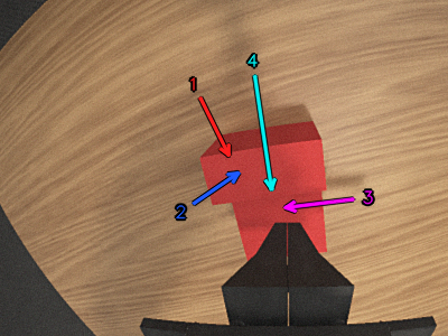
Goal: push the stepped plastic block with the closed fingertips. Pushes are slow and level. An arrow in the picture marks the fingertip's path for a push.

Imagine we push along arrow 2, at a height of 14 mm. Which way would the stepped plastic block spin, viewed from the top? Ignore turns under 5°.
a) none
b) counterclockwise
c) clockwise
c
